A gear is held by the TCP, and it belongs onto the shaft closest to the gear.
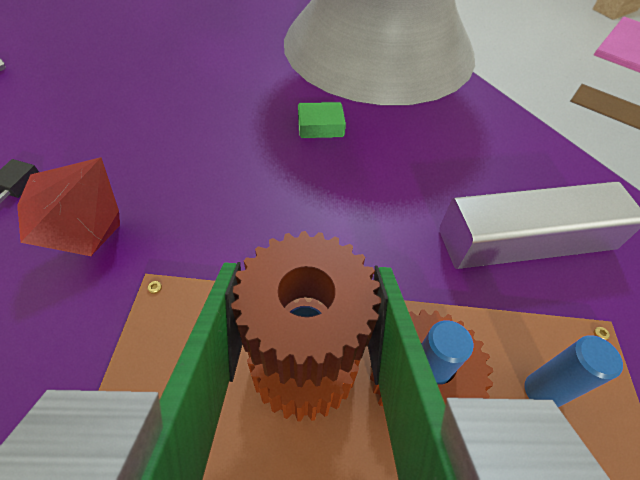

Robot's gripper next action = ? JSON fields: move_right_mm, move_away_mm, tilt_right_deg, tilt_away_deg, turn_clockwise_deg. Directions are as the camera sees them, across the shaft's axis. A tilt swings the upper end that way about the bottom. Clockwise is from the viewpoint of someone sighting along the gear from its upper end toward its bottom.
{"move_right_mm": -0.2, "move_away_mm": 0.1, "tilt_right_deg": 0, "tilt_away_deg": 0, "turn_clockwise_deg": 0}
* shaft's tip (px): [305, 324]
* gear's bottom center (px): [305, 320]
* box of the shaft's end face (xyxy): [286, 307, 323, 342]
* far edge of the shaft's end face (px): [305, 307]
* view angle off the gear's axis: 25°
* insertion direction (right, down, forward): [-0.04, 0.59, 0.81]
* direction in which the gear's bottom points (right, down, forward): [-0.04, 0.59, 0.81]
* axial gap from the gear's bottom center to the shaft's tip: 0.25 cm
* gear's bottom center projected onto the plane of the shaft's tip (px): [305, 324]
